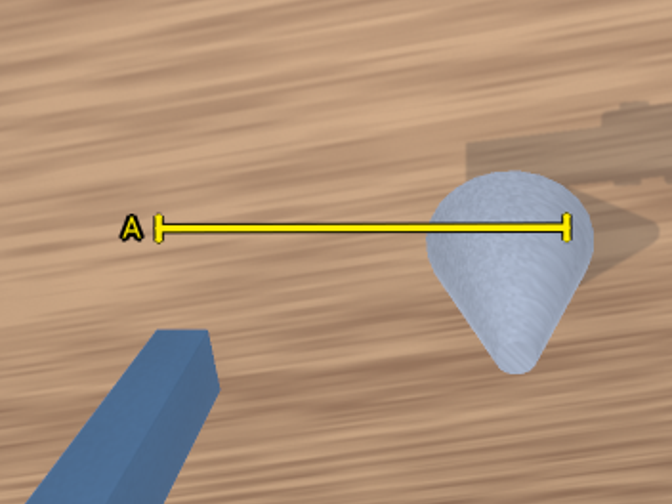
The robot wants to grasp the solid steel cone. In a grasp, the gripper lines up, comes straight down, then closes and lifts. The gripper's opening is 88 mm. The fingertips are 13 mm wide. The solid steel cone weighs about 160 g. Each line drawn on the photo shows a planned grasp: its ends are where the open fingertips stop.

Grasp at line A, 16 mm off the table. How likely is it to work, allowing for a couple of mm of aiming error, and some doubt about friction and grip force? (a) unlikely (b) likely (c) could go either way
a
